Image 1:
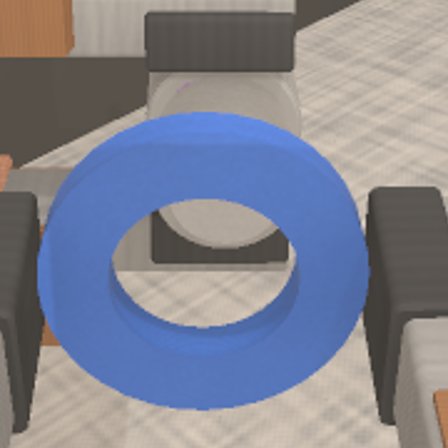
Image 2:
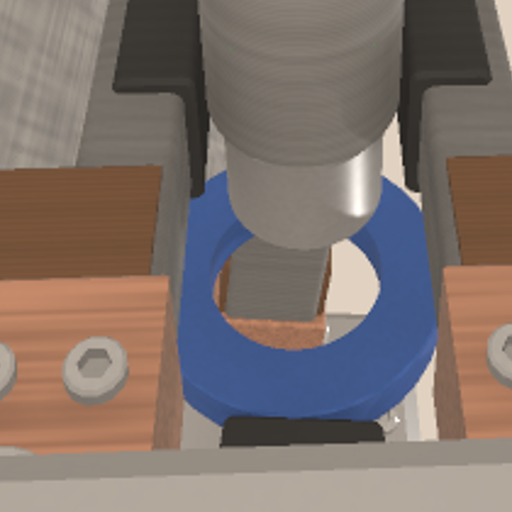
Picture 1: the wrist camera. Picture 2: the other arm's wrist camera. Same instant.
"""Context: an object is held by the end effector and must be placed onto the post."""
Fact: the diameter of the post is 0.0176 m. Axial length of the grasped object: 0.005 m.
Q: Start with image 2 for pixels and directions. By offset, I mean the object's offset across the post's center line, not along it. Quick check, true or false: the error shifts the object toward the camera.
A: True
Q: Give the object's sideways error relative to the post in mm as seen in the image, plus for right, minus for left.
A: -1 mm
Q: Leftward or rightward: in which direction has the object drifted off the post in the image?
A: Leftward
